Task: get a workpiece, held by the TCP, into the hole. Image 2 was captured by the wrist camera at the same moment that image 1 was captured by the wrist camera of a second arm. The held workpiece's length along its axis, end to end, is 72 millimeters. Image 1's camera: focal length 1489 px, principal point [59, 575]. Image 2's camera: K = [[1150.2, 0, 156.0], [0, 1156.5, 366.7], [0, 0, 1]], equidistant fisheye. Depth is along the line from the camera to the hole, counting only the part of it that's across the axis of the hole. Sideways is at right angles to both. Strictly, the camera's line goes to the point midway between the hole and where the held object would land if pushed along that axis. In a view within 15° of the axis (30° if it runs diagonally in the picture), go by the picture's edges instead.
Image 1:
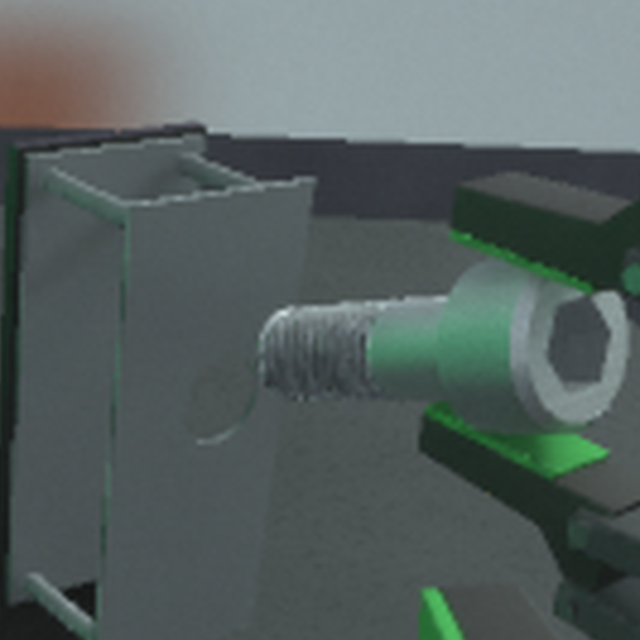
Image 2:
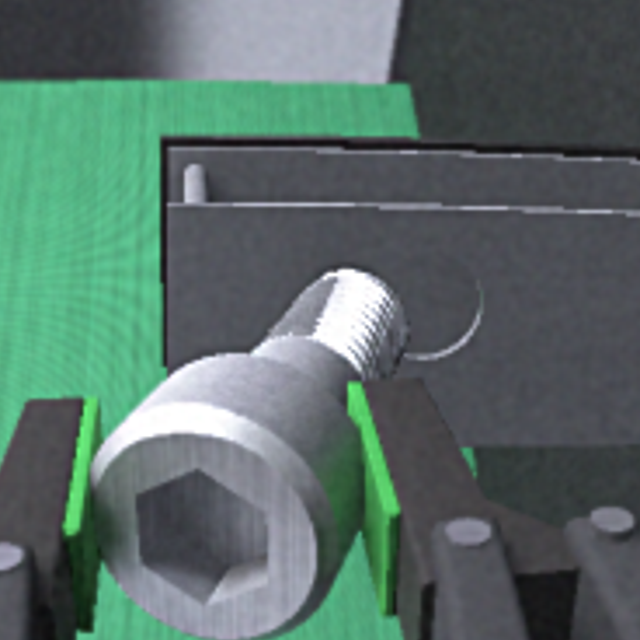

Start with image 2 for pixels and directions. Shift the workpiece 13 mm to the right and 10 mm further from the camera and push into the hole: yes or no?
No. Tilt the workpiece's tail end 18° to the right and 12° further from the camera, pivoting on its tip. Then make that move, and push it straight in.
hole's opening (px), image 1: [221, 399]
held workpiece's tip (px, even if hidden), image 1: [289, 354]
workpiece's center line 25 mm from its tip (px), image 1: [377, 351]
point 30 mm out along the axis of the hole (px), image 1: [312, 452]
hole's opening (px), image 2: [427, 307]
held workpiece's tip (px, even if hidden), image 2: [353, 325]
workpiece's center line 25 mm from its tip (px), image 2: [313, 382]
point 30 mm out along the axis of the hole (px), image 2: [463, 380]
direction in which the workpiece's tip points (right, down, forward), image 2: [0.39, -0.37, 0.85]
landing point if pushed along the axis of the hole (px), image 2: [341, 289]
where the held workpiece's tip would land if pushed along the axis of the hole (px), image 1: [241, 329]
